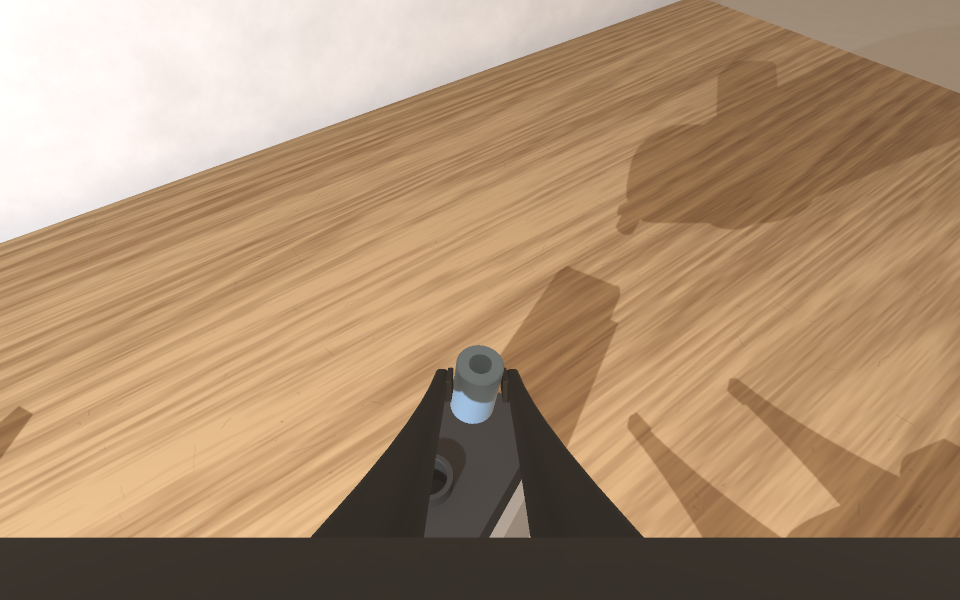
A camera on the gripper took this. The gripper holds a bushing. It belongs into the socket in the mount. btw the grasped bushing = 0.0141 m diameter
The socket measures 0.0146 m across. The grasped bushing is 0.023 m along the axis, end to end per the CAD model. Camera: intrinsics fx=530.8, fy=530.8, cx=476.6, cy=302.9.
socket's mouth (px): x=429, y=476
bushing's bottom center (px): x=472, y=404
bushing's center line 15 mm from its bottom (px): x=477, y=378
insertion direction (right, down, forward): [0.00, 0.65, 0.76]
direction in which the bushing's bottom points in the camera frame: [-0.11, 0.65, 0.75]

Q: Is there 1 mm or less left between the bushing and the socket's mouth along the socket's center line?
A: no
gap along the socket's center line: 55 mm
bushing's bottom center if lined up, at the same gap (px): x=417, y=406
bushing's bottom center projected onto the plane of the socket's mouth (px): x=473, y=474
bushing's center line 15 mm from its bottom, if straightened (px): x=471, y=378

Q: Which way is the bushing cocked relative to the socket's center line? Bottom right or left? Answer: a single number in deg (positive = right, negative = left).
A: -6.5

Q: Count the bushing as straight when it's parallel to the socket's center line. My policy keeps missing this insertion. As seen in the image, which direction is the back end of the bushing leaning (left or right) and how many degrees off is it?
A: Right, 6.5 degrees

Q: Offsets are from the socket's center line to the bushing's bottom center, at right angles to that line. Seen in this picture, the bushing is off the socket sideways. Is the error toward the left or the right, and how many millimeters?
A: Toward the right, 18 mm

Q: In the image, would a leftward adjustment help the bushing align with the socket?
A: Yes
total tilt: 6.5°
